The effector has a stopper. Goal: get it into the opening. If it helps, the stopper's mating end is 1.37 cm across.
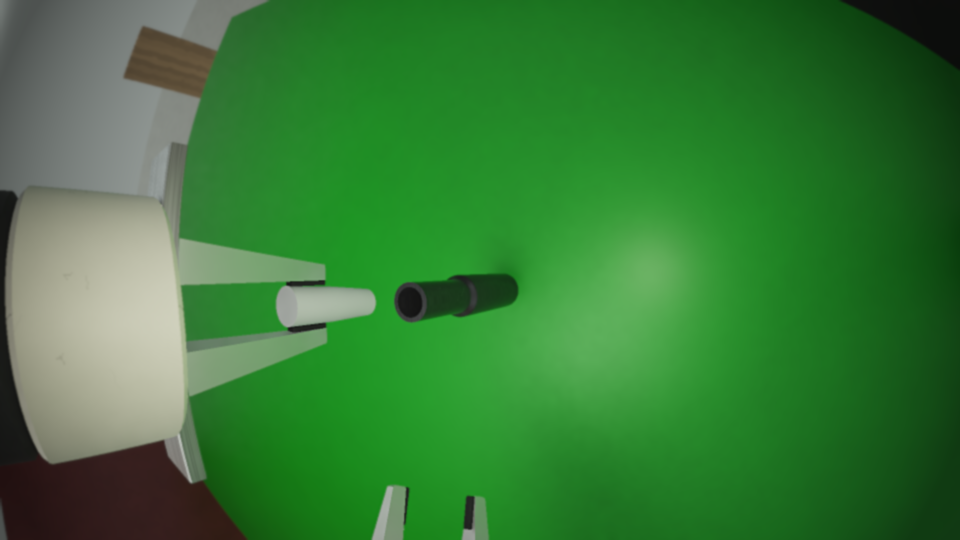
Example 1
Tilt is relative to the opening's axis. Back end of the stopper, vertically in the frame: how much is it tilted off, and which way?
2°, up

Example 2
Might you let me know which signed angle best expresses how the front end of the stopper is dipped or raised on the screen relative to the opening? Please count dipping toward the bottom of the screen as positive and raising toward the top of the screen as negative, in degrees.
+2°

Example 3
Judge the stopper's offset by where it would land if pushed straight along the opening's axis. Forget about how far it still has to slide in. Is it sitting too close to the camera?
No

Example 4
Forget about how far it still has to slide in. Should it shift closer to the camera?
Yes

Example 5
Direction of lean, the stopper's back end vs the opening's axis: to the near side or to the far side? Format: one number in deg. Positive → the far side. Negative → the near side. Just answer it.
1

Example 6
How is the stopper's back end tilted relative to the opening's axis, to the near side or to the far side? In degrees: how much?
far side, 1°
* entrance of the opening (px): (409, 302)
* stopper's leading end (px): (366, 301)
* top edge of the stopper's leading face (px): (365, 289)
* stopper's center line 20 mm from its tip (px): (331, 304)
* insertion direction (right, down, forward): [0.44, 0.00, 0.90]
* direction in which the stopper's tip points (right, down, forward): [0.47, 0.02, 0.88]
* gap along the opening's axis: 19.9 mm
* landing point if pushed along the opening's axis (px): (394, 298)
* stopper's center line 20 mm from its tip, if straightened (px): (332, 305)
